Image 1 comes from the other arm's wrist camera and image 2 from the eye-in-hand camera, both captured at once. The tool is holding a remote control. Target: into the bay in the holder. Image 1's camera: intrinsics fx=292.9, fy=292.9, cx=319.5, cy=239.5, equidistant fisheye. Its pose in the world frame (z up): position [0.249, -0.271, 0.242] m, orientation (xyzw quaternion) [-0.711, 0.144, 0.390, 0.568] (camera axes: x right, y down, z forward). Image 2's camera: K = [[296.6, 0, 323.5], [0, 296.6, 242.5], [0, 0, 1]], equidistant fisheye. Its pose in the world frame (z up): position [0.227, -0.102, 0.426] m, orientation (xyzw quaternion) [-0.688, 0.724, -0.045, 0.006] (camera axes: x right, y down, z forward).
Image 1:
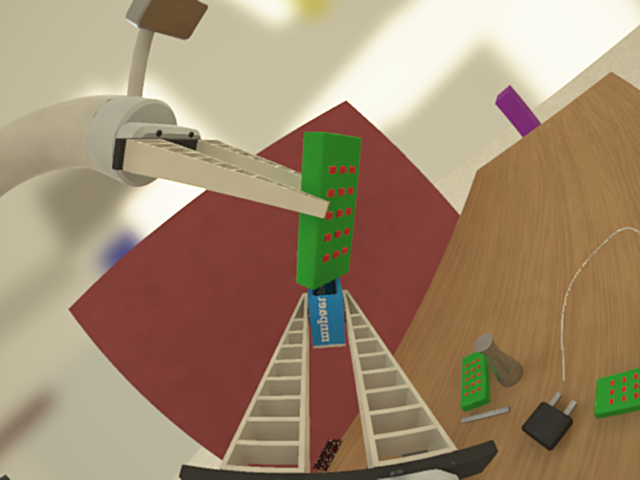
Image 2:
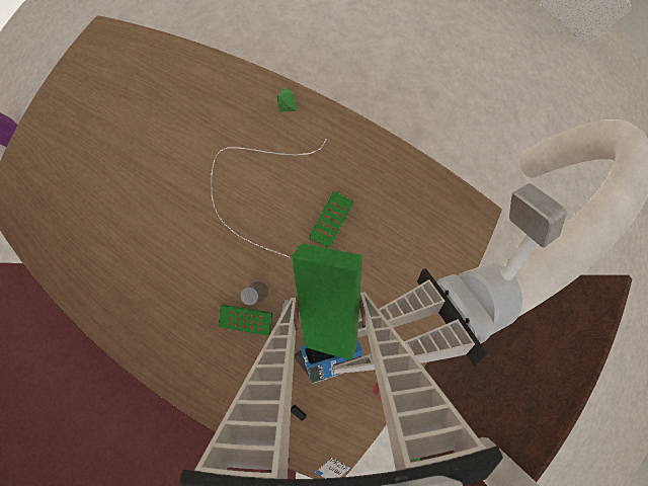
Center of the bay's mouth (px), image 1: (324, 282)
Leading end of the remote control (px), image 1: (323, 277)
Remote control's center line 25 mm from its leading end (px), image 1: (327, 238)
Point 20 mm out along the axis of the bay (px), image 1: (321, 250)
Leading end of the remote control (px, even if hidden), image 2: (330, 346)
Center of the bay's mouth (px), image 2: (331, 348)
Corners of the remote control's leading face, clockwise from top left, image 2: (311, 334), (356, 346), (351, 360), (304, 346)
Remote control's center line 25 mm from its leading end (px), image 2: (329, 325)
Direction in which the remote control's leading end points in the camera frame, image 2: [0.04, 0.82, 0.57]
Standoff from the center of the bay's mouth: 3 mm
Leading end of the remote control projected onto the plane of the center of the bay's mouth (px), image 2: (330, 348)
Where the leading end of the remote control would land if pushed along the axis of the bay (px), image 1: (324, 282)

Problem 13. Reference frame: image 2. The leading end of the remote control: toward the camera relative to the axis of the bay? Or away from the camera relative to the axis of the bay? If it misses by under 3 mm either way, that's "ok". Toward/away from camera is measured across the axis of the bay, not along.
ok

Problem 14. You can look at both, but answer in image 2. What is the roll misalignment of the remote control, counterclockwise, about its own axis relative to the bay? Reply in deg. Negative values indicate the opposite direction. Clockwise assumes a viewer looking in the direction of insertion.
-40

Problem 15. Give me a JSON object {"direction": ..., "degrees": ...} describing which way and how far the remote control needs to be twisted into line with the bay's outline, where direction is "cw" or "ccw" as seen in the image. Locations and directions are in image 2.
{"direction": "ccw", "degrees": 40}

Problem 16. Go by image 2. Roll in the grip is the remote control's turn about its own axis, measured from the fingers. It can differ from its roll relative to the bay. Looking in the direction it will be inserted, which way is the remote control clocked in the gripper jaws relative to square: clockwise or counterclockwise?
Clockwise

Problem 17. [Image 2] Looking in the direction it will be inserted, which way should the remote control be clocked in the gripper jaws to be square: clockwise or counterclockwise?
Counterclockwise

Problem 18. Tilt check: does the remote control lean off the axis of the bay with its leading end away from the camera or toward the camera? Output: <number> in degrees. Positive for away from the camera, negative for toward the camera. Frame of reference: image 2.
-9

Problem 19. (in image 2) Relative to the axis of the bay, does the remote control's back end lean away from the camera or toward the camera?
Away

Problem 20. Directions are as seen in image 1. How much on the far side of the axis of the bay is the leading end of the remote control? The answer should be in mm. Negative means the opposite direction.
0
